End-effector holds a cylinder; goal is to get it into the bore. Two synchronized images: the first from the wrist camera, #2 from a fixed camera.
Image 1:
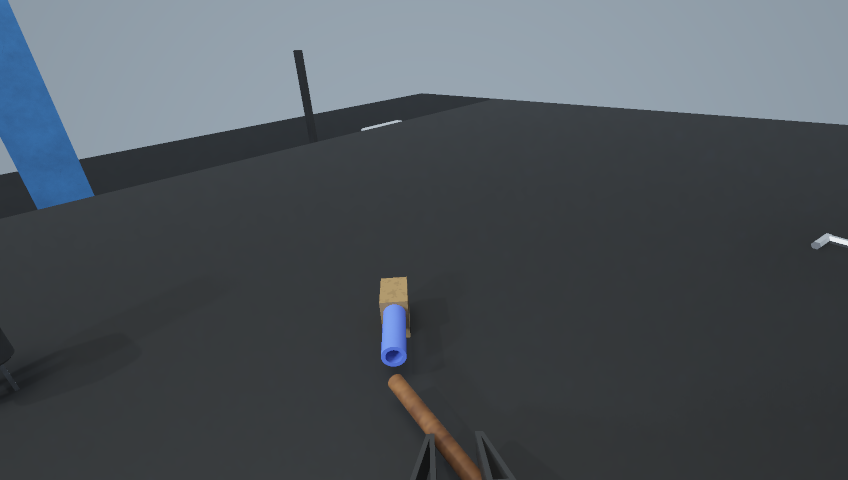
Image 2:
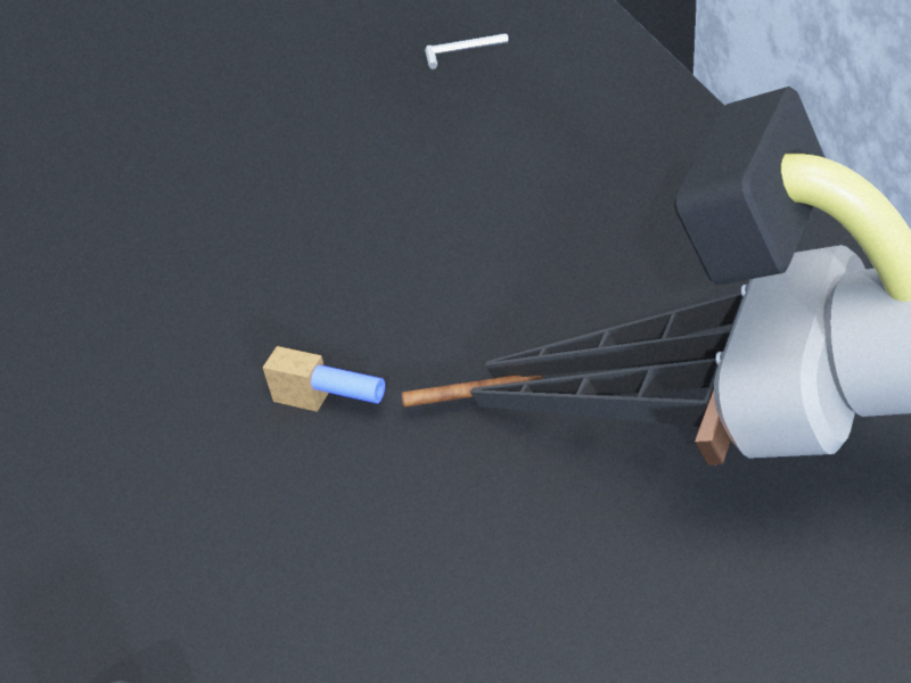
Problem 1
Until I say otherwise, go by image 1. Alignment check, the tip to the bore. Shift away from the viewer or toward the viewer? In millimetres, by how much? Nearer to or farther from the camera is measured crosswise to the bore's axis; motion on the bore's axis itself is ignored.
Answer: toward, 2.3 mm
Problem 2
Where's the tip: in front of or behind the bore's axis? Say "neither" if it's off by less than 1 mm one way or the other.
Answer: behind
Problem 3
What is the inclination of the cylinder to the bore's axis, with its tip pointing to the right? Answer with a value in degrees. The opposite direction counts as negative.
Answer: -32
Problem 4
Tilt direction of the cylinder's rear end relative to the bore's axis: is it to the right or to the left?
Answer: right
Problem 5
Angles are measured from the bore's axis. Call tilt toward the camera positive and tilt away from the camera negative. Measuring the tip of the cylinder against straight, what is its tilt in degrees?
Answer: +2°
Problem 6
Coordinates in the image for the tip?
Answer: (394, 379)
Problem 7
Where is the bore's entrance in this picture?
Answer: (393, 356)
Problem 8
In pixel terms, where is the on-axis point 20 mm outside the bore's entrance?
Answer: (393, 397)
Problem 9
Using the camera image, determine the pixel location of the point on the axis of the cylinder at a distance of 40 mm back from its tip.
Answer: (463, 465)
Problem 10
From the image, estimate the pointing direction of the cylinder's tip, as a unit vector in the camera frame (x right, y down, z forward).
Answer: [-0.57, -0.41, 0.71]
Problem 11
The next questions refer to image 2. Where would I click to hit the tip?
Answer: (402, 399)
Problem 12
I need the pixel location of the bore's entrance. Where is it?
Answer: (379, 390)
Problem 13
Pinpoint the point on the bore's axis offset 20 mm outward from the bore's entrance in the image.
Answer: (425, 401)
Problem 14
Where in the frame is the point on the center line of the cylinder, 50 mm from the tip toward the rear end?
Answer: (526, 381)
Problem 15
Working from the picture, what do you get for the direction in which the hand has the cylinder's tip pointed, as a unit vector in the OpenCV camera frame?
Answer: [-0.98, 0.14, -0.11]
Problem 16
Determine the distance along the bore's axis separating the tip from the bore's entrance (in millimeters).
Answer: 9.6 mm
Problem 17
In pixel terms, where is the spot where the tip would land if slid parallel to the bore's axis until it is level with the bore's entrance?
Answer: (380, 394)
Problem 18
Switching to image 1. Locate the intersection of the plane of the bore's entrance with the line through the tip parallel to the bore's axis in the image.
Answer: (394, 361)
